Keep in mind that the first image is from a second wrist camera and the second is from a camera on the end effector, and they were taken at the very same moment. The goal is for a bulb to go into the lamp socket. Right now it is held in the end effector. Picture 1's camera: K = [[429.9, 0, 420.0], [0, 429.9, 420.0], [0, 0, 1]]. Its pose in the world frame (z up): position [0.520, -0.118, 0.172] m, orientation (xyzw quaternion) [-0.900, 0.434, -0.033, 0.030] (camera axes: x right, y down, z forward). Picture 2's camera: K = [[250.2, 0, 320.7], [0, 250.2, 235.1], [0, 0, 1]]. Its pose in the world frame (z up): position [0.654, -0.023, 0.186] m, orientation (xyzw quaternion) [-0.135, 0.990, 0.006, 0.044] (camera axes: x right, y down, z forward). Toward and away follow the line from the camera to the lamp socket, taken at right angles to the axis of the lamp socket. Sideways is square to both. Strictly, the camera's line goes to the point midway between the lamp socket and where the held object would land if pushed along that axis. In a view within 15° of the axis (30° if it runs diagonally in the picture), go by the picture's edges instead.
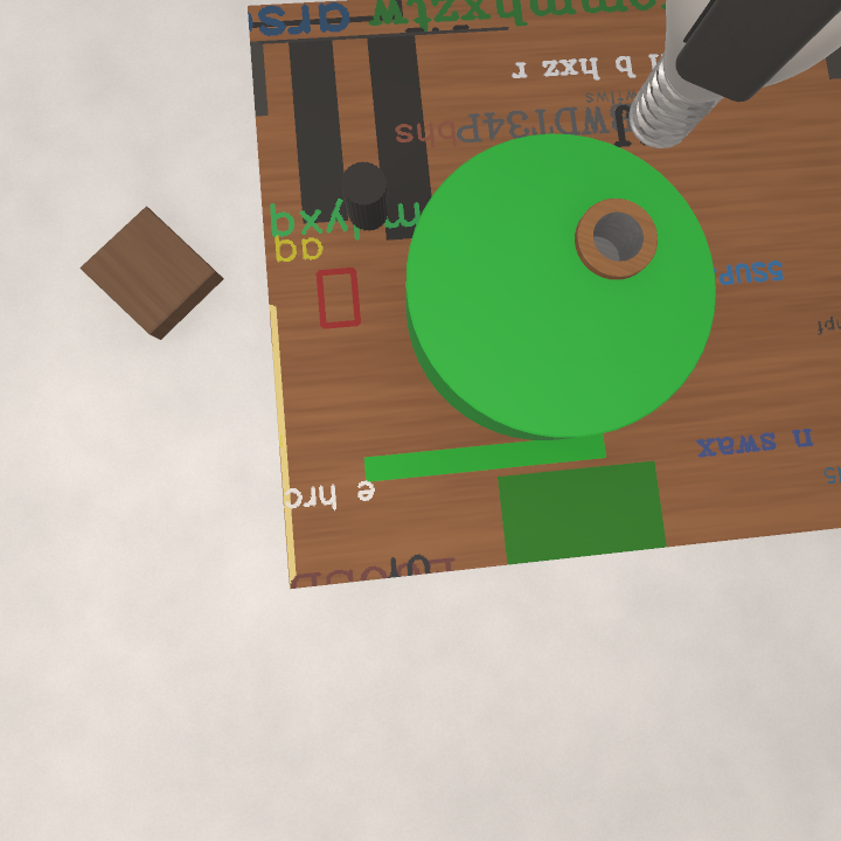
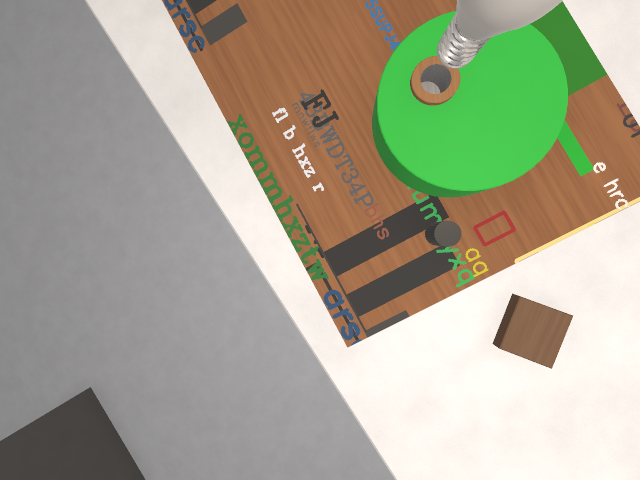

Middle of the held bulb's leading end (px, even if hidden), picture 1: [659, 117]
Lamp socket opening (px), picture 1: [618, 236]
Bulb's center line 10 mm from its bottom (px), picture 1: [683, 87]
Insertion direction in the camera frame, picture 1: [-0.03, 0.08, 1.00]
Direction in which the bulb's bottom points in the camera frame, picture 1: [0.00, 0.00, 1.00]
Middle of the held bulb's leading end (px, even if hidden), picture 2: [454, 51]
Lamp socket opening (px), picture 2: [435, 79]
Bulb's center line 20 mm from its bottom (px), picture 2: [484, 10]
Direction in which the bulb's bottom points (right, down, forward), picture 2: [0.00, 0.00, 1.00]
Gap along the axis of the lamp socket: 40 mm
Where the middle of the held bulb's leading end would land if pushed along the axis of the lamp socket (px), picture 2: [425, 99]
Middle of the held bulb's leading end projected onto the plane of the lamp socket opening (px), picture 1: [592, 207]
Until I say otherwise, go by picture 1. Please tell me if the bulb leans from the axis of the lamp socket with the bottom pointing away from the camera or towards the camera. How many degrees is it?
Away, 5 deg
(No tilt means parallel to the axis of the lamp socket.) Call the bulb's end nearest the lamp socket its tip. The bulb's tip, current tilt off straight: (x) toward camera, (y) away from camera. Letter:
y
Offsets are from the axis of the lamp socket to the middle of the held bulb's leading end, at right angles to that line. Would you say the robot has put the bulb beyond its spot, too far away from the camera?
Yes
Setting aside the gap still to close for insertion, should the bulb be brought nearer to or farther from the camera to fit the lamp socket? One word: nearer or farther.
nearer
